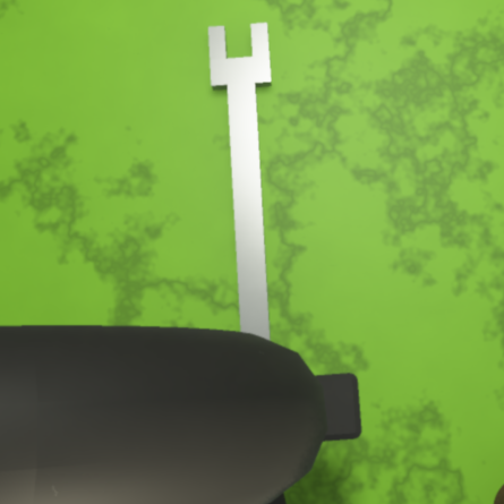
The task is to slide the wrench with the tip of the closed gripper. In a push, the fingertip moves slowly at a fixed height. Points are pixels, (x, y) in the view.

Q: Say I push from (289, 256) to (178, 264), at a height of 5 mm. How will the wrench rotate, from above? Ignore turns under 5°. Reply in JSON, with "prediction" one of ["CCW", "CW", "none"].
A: {"prediction": "CW"}
